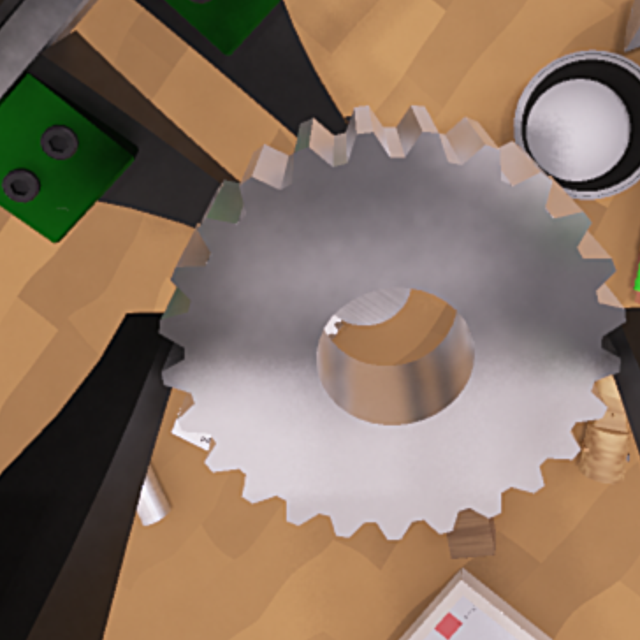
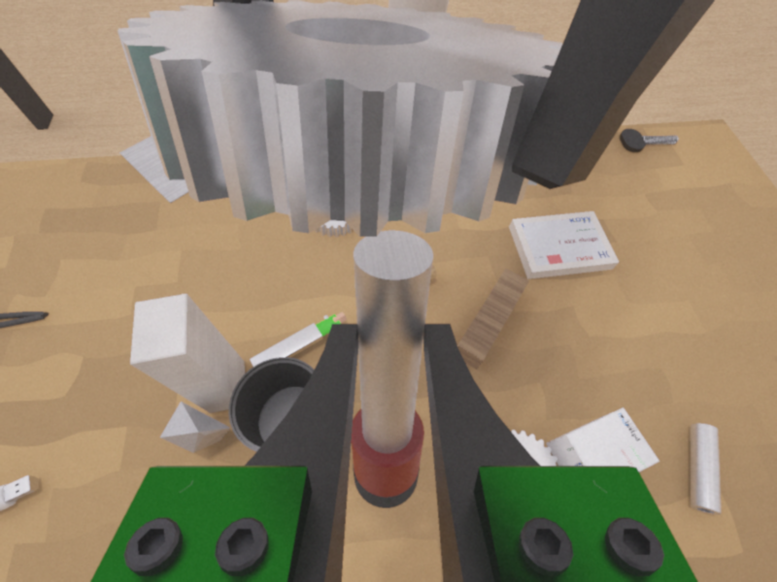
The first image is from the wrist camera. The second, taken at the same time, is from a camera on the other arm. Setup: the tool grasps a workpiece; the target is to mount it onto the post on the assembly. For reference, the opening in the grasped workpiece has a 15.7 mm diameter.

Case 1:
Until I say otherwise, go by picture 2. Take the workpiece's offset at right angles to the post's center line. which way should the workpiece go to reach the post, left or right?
right
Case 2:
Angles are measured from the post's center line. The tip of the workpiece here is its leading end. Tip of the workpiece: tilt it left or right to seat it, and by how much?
Right by 2.6°
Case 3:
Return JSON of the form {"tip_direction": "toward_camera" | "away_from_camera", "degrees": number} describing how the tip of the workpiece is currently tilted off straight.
{"tip_direction": "toward_camera", "degrees": 2.1}
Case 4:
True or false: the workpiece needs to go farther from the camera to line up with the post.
True
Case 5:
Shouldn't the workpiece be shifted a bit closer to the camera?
No
